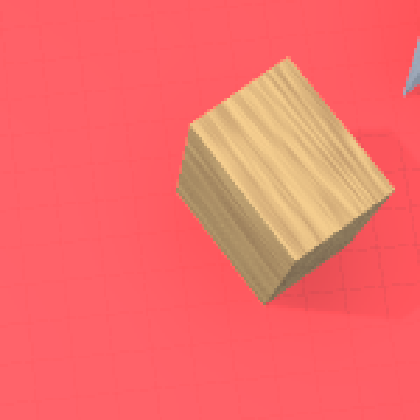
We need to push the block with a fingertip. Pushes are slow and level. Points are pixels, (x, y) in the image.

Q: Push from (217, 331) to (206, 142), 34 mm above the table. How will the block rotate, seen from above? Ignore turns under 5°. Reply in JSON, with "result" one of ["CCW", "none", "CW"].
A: {"result": "CW"}
